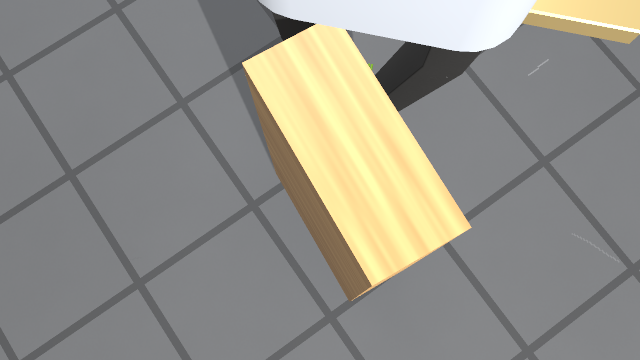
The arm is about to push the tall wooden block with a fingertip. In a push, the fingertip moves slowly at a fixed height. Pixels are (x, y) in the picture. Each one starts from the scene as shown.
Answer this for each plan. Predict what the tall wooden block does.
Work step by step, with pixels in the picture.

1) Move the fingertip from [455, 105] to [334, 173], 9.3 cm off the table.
Center of mass: [344, 192]
The push is 9.3 cm up, and the edge of the base is 1.3 cm past the center of mass.
Tipping takes table friction over about 0.1, and most tables have more.
Answer: It starts to tip over.

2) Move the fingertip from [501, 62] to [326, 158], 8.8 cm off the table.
Center of mass: [344, 192]
The push is 8.8 cm up, and the edge of the base is 1.4 cm past the center of mass.
Tipping takes table friction over about 0.2, and most tables have more.
Answer: It starts to tip over.
